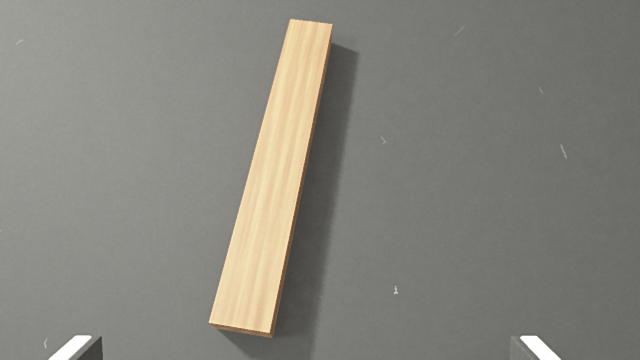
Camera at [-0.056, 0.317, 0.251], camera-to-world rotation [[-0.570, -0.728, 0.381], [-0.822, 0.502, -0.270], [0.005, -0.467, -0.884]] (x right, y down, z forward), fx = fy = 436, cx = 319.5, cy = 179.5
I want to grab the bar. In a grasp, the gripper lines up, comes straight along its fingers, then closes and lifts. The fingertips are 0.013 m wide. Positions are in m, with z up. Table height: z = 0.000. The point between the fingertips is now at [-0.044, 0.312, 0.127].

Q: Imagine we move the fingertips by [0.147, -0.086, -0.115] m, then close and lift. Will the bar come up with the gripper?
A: Yes.

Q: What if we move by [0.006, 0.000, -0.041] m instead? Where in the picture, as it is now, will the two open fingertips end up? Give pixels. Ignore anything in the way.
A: [147, 356] and [452, 356]

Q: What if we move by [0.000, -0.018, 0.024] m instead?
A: [133, 299] and [604, 299]

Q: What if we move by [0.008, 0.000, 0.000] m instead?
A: [92, 332] and [487, 332]

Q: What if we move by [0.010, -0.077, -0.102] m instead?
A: [320, 272] and [523, 272]

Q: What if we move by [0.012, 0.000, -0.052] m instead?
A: [151, 345] and [433, 345]
